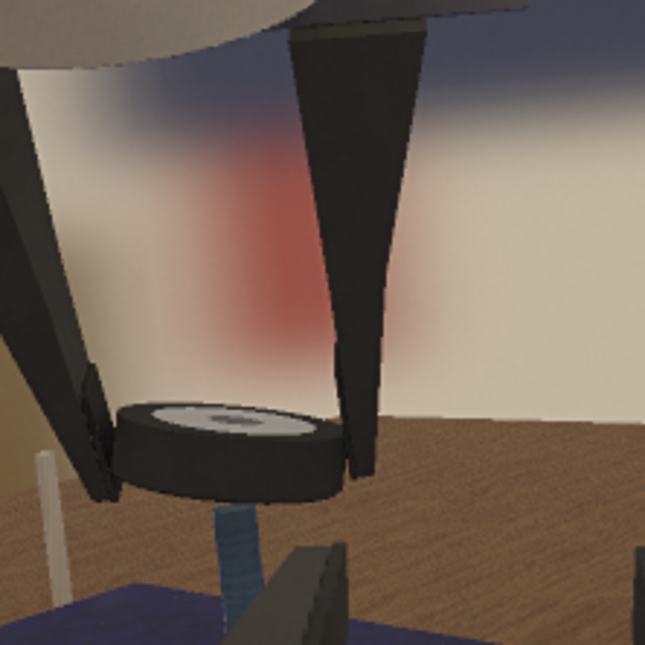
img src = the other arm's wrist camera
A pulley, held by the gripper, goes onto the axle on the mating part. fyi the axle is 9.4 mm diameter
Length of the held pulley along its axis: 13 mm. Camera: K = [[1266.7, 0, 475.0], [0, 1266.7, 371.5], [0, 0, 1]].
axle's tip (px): x=234, y=507
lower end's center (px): x=229, y=480
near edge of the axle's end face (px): x=234, y=511
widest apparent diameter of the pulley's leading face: 232 px
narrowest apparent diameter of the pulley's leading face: 43 px
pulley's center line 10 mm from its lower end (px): x=233, y=434
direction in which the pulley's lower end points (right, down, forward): [-0.12, 0.99, 0.09]
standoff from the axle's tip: 6.7 mm
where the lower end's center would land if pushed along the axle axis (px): x=232, y=511
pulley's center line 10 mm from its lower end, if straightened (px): x=224, y=434
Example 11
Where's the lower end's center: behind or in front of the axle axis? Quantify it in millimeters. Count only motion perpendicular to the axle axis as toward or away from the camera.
Unclear from this view: probably between 11.0 mm in front and 3.0 mm behind. A closer look or another angle would help.
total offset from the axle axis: 4.1 mm
